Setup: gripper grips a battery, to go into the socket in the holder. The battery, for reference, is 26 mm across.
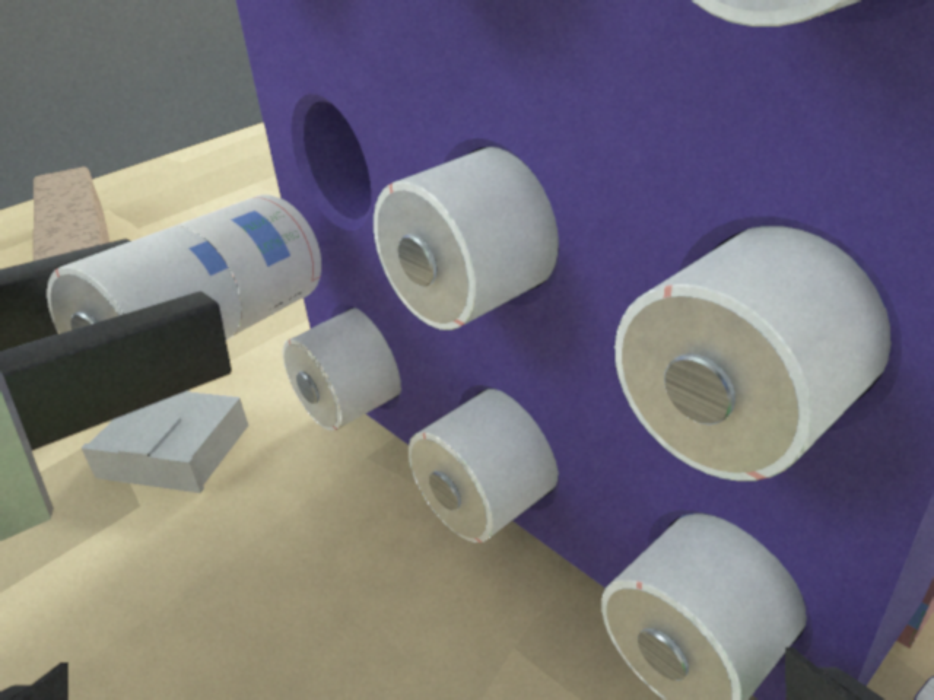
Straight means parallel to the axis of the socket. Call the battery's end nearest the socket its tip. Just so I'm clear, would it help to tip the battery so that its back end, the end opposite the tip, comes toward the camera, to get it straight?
No

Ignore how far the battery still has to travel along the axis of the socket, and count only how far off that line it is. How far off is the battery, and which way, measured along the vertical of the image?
13.6 mm toward the bottom

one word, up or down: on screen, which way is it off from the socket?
down

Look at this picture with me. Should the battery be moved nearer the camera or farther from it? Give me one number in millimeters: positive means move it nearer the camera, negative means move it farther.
+16.0 mm

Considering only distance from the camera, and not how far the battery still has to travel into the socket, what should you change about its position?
Move it closer to the camera

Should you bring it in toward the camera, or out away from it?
In toward the camera
